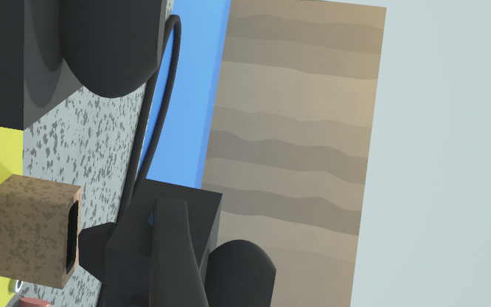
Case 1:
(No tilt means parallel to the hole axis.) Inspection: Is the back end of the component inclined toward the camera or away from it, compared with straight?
The back end is inclined 3.0° toward the camera.
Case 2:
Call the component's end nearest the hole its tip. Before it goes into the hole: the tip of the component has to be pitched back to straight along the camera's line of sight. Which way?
Toward the lens
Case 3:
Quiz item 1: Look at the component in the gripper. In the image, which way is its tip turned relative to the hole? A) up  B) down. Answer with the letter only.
A
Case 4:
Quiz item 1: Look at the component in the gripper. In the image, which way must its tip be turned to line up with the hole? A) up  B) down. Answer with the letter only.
B
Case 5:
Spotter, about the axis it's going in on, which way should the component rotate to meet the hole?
Clockwise
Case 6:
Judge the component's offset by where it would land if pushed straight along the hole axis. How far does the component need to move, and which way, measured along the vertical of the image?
2 mm toward the top
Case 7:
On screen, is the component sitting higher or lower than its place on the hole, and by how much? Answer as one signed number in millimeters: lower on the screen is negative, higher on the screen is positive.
-2 mm
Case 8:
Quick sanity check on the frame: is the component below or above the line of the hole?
Below
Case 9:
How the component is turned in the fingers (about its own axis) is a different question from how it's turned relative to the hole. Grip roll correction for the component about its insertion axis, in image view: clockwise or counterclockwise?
clockwise
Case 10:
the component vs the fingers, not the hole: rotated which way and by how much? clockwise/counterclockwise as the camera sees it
counterclockwise, 9.0°
